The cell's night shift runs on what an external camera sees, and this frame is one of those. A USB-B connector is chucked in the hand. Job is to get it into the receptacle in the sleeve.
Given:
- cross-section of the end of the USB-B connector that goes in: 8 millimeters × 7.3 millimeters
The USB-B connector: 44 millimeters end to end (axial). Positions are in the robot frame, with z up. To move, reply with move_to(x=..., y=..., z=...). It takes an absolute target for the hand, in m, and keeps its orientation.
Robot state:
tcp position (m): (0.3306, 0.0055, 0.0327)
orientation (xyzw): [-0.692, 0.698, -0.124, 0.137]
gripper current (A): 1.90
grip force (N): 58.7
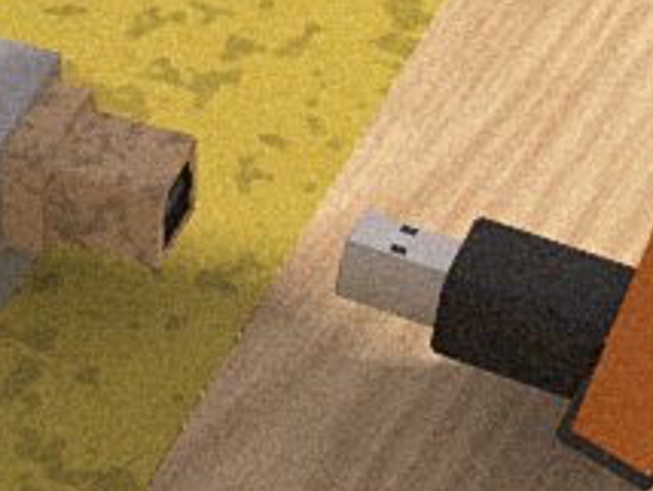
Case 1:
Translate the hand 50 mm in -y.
move_to(x=0.3306, y=-0.0445, z=0.0327)
